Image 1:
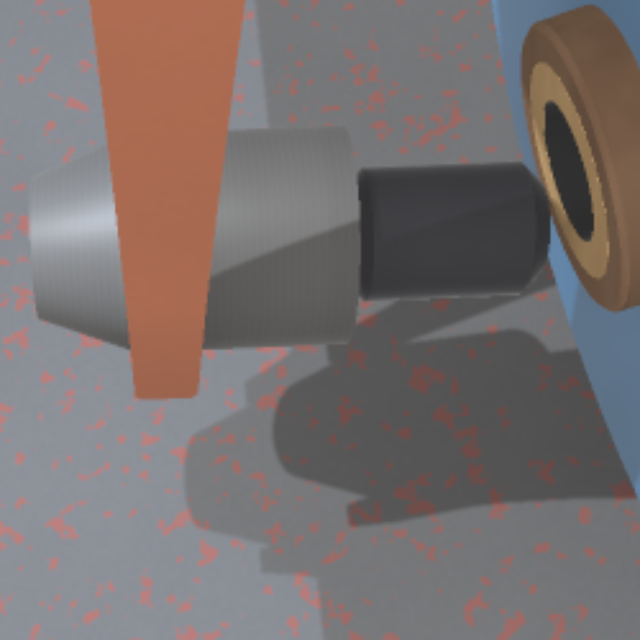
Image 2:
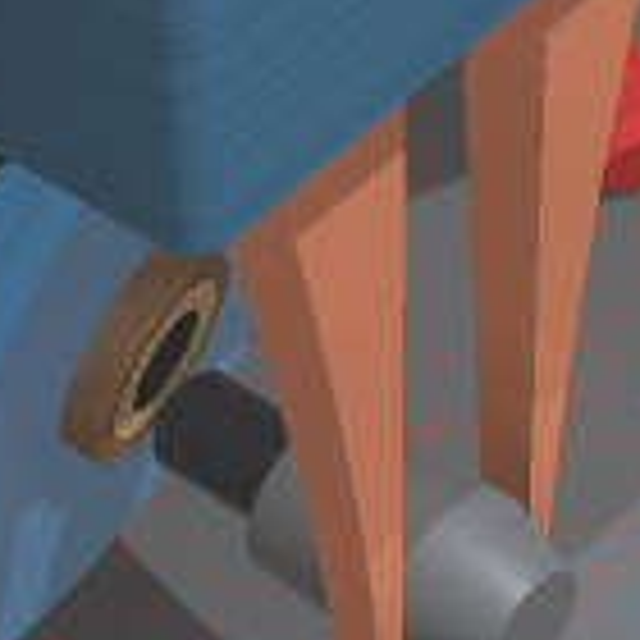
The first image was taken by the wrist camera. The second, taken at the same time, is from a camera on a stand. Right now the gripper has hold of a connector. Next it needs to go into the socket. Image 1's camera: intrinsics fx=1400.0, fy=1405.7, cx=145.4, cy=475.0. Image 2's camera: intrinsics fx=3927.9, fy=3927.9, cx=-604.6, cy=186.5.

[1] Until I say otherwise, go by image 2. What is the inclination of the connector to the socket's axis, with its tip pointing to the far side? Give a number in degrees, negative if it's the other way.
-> 16

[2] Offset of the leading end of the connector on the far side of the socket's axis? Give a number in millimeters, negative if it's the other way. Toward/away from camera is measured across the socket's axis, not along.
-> 4

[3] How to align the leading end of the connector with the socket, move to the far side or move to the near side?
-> Near side

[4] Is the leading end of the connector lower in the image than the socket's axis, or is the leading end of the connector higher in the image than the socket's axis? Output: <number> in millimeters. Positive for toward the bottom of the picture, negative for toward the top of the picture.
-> 3

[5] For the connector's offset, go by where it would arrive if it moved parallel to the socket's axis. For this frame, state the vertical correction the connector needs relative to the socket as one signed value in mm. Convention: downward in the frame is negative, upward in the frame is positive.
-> +3 mm
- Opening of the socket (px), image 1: (568, 171)
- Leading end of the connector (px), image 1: (537, 227)
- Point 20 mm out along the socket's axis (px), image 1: (287, 263)
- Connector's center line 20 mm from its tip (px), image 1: (260, 239)
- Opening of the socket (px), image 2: (165, 360)
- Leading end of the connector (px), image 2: (179, 411)
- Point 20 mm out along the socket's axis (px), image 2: (379, 483)
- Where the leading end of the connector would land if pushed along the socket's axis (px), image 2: (157, 399)
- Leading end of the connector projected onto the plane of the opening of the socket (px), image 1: (566, 218)

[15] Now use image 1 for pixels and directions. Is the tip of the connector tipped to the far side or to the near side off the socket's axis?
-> Far side

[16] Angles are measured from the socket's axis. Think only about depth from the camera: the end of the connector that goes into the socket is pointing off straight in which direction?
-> Away from the camera
